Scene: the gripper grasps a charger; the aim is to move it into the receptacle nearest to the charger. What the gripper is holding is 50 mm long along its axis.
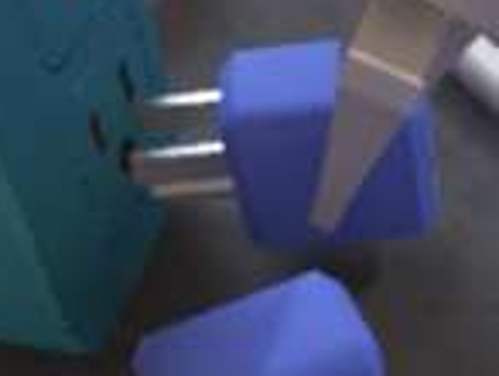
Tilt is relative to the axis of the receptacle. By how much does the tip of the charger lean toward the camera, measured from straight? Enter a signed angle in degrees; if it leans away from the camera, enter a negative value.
11°

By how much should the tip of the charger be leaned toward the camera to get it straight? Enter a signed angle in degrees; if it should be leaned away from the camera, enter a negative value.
-11°

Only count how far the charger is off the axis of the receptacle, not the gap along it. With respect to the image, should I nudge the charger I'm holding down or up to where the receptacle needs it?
up

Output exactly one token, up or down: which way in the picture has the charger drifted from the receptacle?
down

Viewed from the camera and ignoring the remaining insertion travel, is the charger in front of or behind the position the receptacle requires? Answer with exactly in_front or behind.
behind

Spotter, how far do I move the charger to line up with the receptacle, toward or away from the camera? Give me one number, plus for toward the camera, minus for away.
+5 mm

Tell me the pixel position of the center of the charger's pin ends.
x=143, y=166

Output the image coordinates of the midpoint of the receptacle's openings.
x=119, y=130

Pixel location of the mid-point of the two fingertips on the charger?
x=344, y=168

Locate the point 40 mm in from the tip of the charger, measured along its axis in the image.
x=373, y=141

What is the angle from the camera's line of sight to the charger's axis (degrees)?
78°

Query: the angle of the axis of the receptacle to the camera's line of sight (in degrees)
66°

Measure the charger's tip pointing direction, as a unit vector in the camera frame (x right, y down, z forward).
[-0.99, 0.10, 0.02]

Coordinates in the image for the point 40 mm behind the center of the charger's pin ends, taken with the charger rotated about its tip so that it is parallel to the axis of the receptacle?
x=366, y=202

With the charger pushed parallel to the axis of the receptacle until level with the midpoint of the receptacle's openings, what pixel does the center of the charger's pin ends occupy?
x=129, y=164
